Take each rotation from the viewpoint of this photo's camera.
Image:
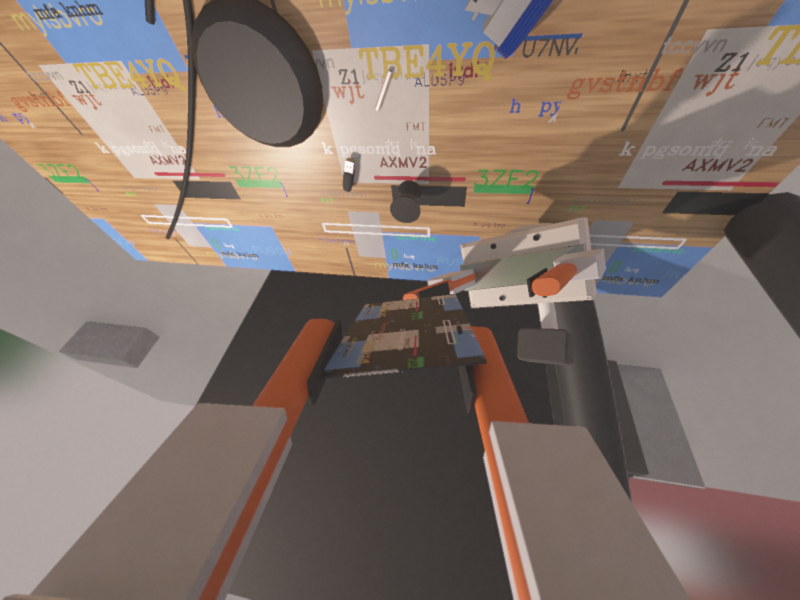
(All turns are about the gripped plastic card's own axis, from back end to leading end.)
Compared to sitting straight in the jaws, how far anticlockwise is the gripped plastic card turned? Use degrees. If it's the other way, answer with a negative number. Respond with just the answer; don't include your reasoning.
+10
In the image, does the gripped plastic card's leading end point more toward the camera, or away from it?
Away
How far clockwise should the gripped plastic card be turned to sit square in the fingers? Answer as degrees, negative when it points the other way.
+10
